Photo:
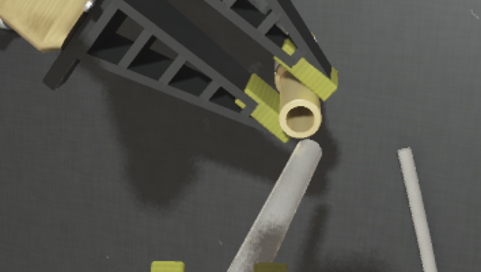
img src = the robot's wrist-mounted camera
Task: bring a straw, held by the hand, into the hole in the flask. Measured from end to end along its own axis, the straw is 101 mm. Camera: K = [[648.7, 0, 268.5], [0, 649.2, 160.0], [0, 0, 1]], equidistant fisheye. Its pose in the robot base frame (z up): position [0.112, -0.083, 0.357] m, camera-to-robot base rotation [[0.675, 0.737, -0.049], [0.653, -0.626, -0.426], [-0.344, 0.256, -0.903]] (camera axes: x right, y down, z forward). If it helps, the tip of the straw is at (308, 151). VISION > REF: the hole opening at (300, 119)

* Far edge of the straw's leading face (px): (309, 163)
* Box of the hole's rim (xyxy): [285, 106, 314, 132]
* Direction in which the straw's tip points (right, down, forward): [0.27, -0.44, 0.86]
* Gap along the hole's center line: 10.3 mm
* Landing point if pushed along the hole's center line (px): (307, 136)
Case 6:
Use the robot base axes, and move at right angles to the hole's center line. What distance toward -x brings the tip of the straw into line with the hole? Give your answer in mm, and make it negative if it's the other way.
5.4
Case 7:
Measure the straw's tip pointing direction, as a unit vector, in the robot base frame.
[-0.18, 0.08, -0.98]
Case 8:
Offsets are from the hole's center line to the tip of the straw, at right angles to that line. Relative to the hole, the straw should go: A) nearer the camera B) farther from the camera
A
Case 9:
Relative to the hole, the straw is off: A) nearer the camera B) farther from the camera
B
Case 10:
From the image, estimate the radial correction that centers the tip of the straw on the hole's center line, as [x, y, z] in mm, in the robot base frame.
[-5.4, 2.8, 1.9]
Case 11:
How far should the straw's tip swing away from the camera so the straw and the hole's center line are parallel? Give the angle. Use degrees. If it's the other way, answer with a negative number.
-1
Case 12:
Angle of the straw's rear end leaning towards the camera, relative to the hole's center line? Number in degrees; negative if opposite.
1
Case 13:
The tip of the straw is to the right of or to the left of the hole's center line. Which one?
Right
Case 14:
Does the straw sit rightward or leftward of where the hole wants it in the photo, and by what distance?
Rightward, 2.0 mm
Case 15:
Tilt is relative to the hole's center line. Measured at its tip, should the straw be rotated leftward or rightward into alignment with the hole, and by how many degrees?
Leftward, 14°
